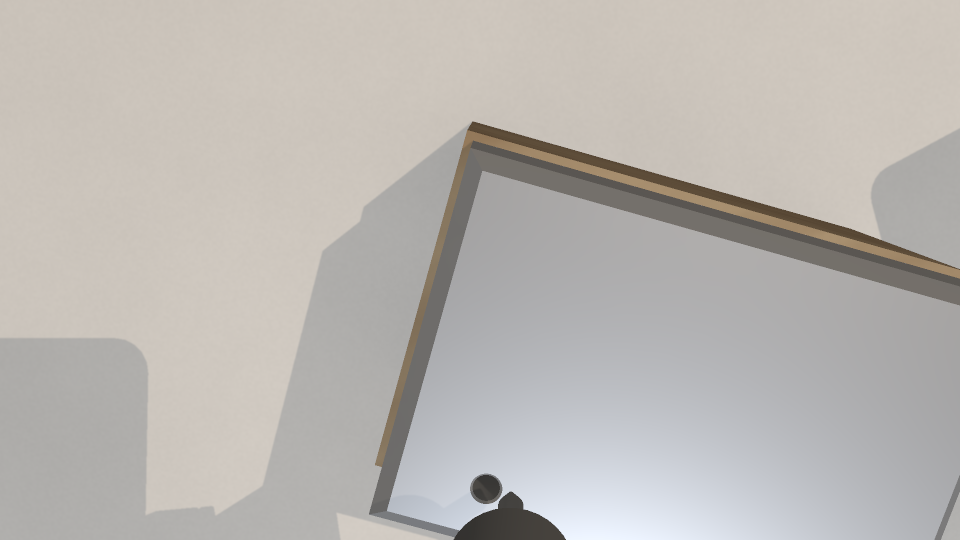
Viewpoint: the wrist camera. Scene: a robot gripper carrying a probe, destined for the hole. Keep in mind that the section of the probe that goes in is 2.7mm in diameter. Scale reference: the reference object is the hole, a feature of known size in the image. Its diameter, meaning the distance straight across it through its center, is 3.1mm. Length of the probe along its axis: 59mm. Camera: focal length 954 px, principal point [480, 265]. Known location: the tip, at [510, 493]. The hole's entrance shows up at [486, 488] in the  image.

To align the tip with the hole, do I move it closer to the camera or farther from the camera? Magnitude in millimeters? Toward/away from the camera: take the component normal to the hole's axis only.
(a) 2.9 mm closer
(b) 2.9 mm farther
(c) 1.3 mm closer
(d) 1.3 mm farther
d
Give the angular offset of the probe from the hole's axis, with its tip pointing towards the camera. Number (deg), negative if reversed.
-4
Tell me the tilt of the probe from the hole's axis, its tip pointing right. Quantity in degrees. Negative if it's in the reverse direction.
+1
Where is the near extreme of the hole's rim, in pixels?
[485, 475]
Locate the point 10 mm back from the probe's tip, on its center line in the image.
[510, 529]
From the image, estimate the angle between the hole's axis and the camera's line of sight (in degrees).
23°
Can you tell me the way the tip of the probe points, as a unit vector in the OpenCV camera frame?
[0.04, -0.11, 0.99]
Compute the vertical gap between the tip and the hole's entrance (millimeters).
4.3 mm
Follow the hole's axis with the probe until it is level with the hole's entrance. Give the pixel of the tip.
[510, 477]
